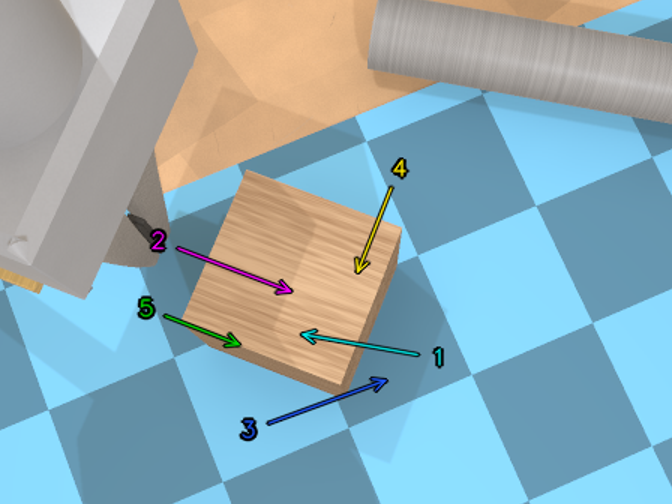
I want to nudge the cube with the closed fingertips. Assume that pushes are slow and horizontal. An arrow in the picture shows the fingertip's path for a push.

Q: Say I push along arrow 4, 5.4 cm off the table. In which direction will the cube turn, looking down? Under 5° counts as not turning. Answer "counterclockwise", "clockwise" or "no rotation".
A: clockwise

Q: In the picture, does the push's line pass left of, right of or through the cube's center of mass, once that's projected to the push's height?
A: Right of it

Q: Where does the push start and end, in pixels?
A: From (391, 187) to (357, 271)
